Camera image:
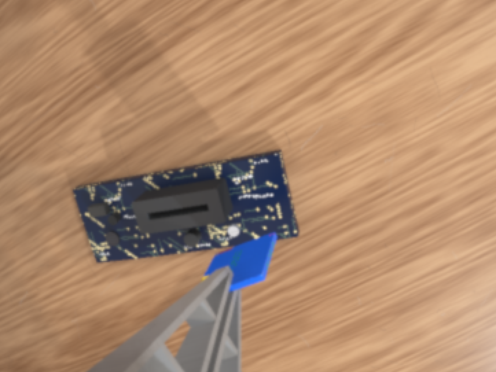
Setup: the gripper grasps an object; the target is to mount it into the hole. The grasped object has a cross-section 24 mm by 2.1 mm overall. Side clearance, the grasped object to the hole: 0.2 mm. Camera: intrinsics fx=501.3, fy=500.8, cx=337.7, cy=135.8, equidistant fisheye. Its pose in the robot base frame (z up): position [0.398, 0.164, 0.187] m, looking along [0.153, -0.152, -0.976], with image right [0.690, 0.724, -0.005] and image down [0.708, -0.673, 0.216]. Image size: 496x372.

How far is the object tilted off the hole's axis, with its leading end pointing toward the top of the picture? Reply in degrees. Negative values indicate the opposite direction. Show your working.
Leading end at x=245, y=245
20 mm back along its center line: x=235, y=271
If it were straight, that would be at x=235, y=271
The difference has a component of 0.0 px toward the top of the picture
At about 2.76 px/mm, that's 0.0 / 2.76 = 0.0 mm
Its back end leans asin(0.0 / 20) = 0° that way
So: 0
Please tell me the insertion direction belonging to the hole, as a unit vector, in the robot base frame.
[0.00, 0.00, -1.00]
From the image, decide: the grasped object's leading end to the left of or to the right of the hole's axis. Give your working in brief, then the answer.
Leading end at x=245, y=245, hole at x=177, y=212
Gap along the axis ≈ 6.0 mm
Pushed straight in, it lands at x=248, y=238
Its miss has a component of 69.7 px to the right
Scale that way ≈ 2.62 px/mm
Offset = 69.7 / 2.62 = 26.6 mm
So: Right
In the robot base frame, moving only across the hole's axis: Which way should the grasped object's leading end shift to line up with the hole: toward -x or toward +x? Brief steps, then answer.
Move to the right ≈ -26.6 mm, along [0.69, 0.72, 0.00]
Move toward the bottom of the picture ≈ -9.4 mm, along [0.72, -0.69, 0.00]
x: -26.6 × 0.69 + -9.4 × 0.72 = -25.1 mm
So: -x
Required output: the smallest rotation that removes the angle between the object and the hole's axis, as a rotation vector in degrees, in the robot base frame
[0, 0, 0]
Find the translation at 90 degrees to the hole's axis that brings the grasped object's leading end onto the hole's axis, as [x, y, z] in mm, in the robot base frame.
[-25.2, -12.8, 0.0]
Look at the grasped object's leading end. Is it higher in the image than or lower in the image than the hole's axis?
Lower
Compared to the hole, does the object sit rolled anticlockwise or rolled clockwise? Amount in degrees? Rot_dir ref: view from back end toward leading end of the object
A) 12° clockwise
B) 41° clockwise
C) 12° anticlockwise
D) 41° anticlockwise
C
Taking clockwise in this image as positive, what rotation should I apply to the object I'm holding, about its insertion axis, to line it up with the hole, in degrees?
+12°
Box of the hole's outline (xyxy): [147, 204, 208, 219]
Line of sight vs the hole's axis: 28°
